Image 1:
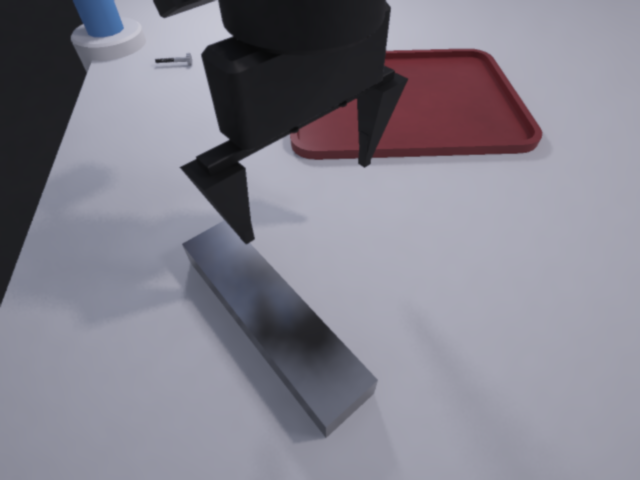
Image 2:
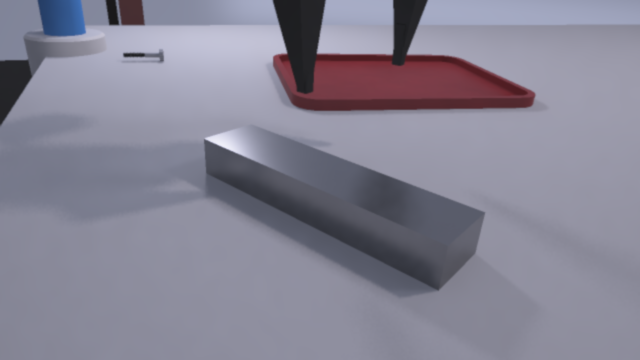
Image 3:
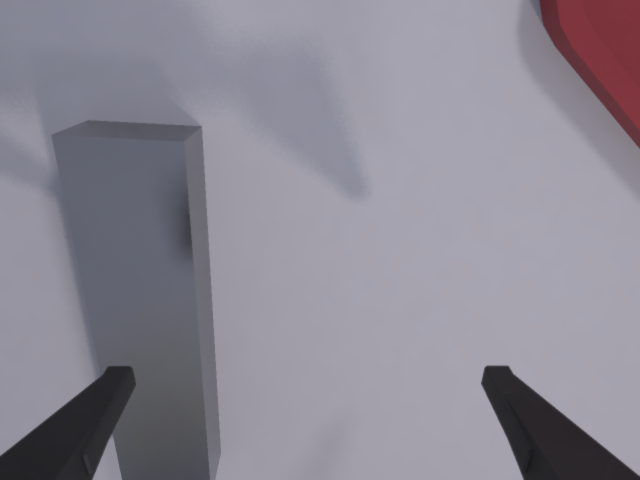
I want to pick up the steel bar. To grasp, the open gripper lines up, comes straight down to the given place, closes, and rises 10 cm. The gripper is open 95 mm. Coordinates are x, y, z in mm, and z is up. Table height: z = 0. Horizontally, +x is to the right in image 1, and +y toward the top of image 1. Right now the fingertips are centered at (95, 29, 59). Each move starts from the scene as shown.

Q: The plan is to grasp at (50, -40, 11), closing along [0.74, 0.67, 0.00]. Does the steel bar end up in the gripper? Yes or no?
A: Yes

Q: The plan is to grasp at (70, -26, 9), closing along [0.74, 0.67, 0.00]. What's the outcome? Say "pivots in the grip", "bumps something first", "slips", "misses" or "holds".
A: holds

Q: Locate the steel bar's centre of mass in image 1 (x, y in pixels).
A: (269, 312)

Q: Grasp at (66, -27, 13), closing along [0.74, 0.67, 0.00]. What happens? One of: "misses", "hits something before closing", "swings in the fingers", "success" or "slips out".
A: success

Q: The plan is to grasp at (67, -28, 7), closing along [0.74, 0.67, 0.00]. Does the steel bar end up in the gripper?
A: Yes.

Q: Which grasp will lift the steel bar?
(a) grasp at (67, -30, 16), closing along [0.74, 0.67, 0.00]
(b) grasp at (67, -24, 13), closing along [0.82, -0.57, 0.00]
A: (a)
